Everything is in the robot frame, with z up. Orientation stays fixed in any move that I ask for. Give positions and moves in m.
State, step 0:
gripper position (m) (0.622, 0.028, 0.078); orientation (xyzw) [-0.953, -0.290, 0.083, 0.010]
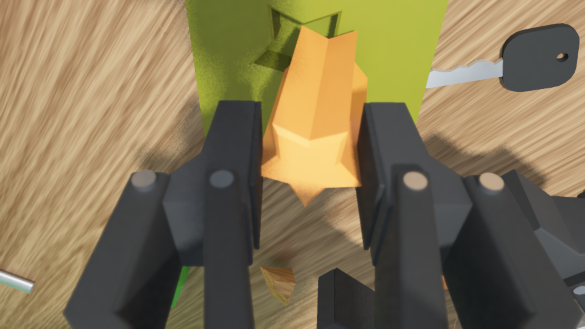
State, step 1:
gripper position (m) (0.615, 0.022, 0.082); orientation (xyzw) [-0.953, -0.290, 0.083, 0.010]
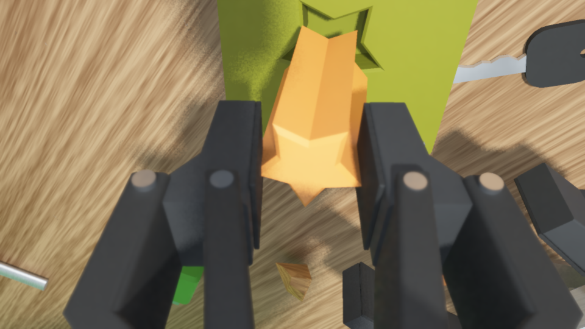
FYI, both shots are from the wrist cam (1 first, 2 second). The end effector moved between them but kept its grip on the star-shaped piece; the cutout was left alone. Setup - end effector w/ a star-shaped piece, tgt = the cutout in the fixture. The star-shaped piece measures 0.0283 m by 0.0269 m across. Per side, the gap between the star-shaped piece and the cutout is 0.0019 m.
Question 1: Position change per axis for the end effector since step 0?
(-0.007, -0.006, 0.004)

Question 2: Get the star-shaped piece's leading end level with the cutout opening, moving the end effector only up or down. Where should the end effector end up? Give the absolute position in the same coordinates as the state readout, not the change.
(0.615, 0.022, 0.075)
